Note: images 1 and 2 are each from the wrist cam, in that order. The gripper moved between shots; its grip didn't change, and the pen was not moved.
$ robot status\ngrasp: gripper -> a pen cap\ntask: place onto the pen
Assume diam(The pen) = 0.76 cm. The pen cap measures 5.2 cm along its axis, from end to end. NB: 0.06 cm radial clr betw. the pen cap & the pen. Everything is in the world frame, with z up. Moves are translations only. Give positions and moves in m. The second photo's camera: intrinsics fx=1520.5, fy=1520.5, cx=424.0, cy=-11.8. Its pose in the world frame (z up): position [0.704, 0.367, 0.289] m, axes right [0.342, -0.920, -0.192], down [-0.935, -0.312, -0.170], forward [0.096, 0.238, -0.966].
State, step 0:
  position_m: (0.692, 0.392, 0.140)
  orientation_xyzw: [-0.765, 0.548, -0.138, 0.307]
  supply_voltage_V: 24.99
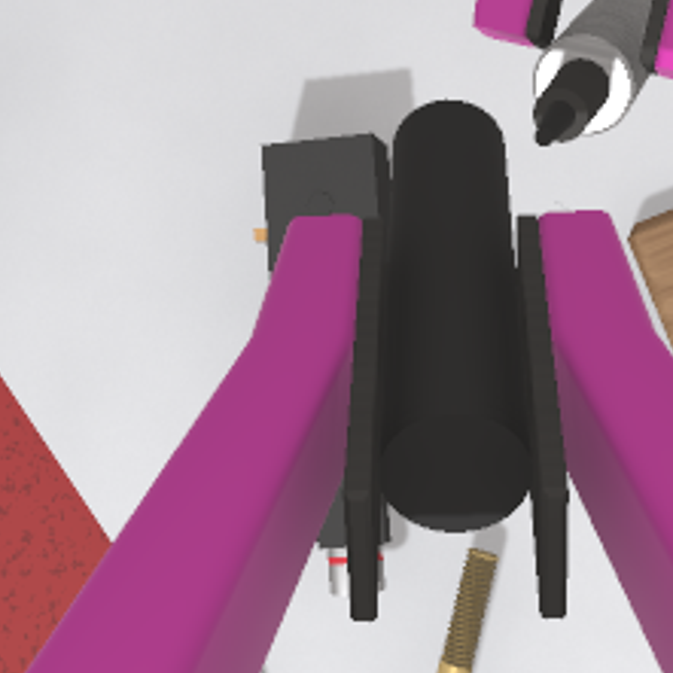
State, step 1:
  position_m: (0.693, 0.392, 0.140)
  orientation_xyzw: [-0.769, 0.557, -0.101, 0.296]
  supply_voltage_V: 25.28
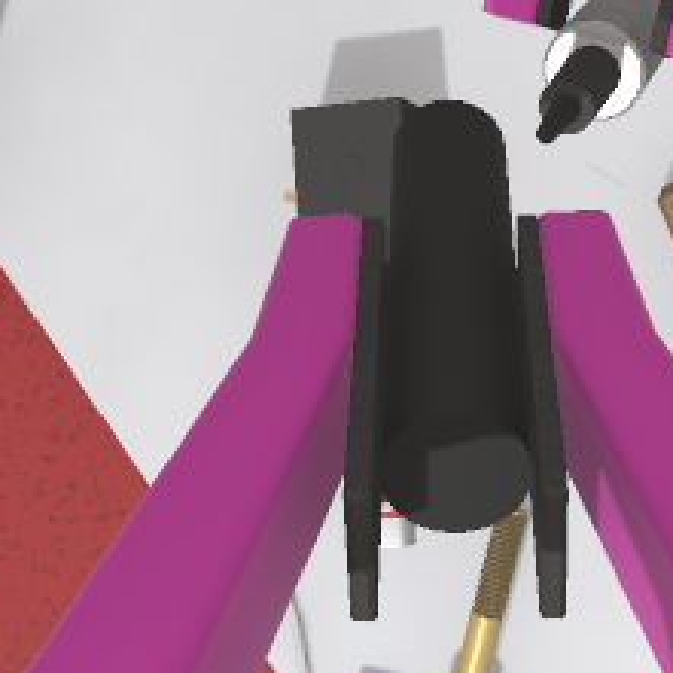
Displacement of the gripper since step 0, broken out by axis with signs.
(0.001, 0.000, 0.000)

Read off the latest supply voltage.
25.28 V

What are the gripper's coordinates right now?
(0.693, 0.392, 0.140)
